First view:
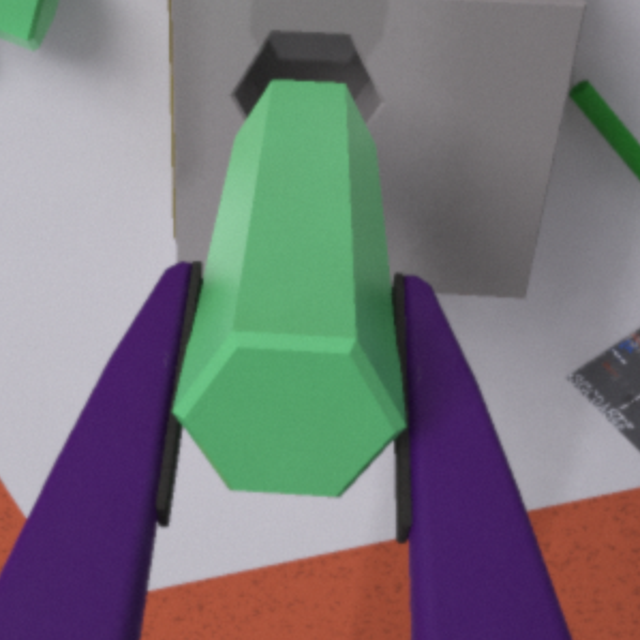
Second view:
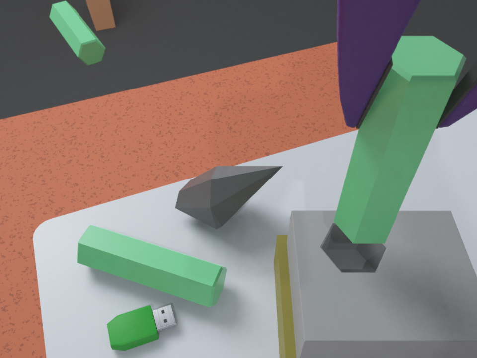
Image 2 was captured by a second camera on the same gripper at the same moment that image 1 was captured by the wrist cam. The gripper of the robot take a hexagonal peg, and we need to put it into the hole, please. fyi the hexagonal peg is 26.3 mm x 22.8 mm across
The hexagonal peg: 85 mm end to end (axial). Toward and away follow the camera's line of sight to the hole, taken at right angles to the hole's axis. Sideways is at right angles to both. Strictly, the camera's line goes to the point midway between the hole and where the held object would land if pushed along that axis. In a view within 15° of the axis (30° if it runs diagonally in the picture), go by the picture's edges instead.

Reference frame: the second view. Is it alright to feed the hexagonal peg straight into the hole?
Yes. It's lined up and straight, so push it straight in.
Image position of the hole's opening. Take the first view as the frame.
(307, 99)
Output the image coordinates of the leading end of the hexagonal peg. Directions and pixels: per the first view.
(305, 138)
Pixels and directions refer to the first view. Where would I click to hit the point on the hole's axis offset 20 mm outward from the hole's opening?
(305, 135)
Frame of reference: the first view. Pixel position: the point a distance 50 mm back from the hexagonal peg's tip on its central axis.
(297, 270)
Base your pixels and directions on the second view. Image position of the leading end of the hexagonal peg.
(363, 222)
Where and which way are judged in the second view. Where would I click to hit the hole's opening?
(354, 246)
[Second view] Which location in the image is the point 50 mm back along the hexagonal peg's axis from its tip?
(392, 139)
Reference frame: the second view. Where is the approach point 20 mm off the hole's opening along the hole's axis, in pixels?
(363, 221)
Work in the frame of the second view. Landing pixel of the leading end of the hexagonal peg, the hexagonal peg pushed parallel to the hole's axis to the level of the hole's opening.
(354, 247)
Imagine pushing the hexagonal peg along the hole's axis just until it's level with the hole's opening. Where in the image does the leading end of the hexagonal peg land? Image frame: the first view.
(307, 101)
